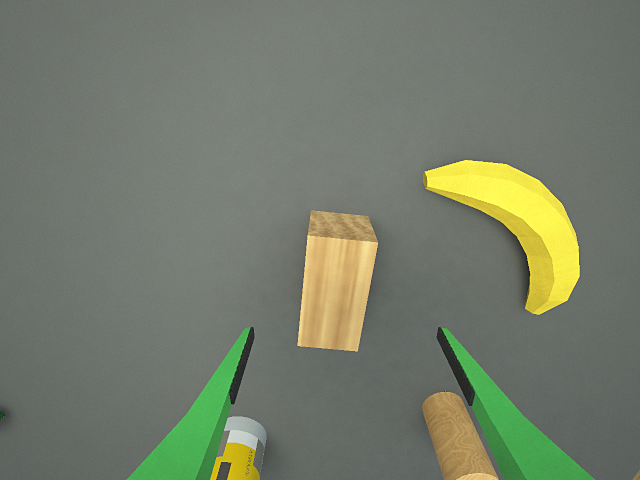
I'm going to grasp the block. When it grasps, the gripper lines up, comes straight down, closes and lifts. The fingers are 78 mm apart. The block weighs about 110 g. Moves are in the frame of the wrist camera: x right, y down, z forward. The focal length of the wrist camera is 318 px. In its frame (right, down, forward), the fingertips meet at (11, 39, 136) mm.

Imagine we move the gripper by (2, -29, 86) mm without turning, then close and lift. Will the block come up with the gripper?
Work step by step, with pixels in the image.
Open fingertips: (282, 255) and (394, 255)
Their height above the table: 27 mm
Way in: clear.
The fingers overlap it by 23 mm from their tips.
Width at the pads: 43 mm
Once gripped, the pads press on it about 5° from head-on.
Weight: about 110 g
Center of mass: (333, 279), 20 mm horizontally from the middle of where it's gripped
The pads can hold that.
Answer: Yes

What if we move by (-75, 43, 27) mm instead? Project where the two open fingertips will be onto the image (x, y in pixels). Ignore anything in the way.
(119, 400) and (271, 400)

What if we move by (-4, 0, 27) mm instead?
(258, 316) and (410, 316)

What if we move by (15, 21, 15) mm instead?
(292, 367) and (457, 368)

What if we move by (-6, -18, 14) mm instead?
(248, 284) and (413, 284)
